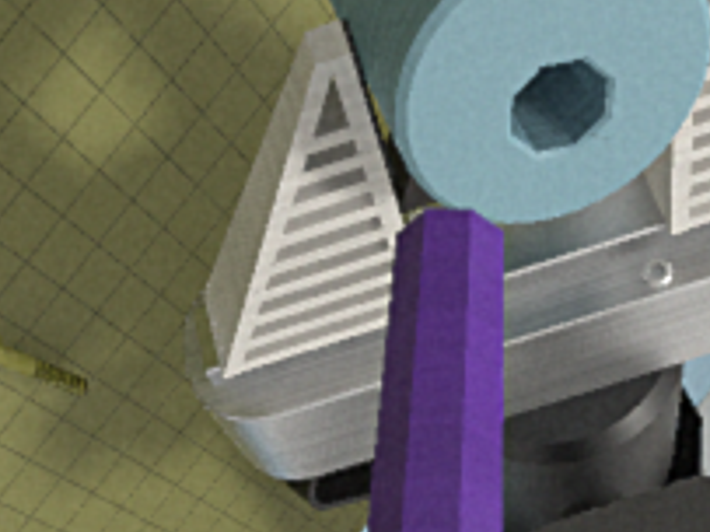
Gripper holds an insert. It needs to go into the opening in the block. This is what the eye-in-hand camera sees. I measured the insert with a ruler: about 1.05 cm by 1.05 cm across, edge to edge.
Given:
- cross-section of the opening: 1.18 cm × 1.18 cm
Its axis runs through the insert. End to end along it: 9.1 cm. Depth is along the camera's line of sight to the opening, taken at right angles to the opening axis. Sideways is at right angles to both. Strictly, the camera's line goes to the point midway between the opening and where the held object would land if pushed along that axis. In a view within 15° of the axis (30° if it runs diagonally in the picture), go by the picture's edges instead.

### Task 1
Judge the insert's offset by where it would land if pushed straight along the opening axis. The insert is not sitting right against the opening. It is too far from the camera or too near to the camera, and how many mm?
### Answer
Too near to the camera, by 13.3 mm.
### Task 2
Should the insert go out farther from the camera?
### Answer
Yes
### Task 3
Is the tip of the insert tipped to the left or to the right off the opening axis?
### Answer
right
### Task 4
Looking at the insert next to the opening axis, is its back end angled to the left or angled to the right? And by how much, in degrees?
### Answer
left, 18°
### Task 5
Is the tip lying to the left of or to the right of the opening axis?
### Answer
left
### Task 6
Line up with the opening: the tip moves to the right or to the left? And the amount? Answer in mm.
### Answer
right, 17.0 mm
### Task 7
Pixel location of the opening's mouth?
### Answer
[560, 109]
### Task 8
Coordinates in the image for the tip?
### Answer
[450, 245]
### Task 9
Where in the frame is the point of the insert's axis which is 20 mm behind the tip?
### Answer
[442, 397]
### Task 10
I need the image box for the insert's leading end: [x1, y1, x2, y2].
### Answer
[403, 208, 497, 279]
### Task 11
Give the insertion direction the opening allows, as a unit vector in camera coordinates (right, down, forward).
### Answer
[-0.23, -0.70, 0.67]
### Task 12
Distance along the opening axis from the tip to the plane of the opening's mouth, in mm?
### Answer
25.1 mm
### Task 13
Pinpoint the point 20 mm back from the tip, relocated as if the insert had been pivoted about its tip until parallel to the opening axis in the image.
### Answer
[517, 384]
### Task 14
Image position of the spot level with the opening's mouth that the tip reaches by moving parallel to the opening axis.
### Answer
[385, 108]
